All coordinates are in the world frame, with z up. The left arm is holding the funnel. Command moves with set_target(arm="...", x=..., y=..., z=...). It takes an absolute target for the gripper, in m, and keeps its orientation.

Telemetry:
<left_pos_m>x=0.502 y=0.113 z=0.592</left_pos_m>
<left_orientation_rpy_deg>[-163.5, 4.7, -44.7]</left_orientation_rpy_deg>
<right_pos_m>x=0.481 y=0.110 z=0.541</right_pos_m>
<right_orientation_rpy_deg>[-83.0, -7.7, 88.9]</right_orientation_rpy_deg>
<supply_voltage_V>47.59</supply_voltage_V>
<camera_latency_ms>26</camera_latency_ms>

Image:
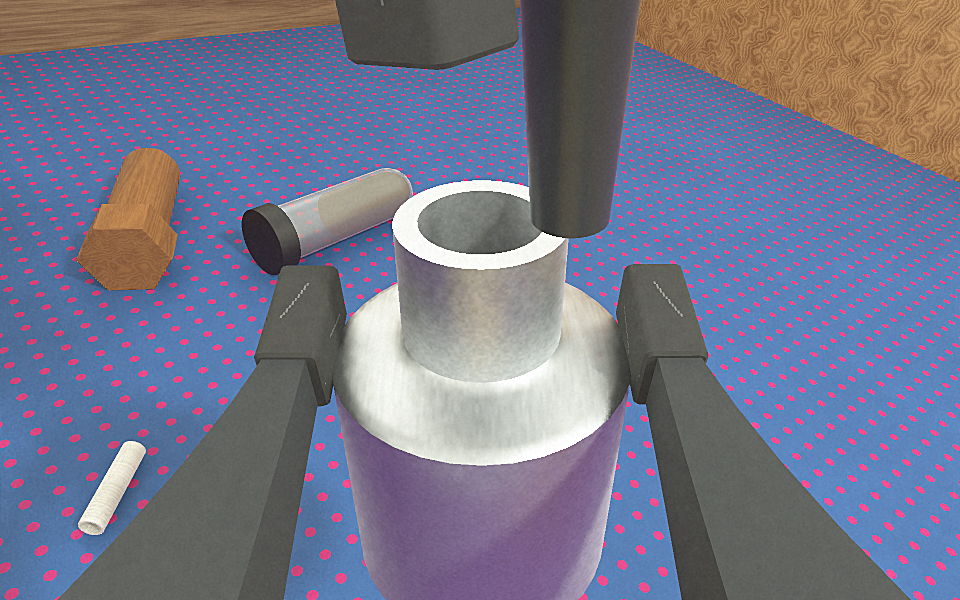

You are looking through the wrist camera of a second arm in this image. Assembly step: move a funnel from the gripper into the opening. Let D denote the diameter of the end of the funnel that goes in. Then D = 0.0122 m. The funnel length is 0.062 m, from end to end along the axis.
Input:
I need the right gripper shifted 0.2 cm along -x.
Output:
set_target(arm="right", x=0.479, y=0.110, z=0.541)
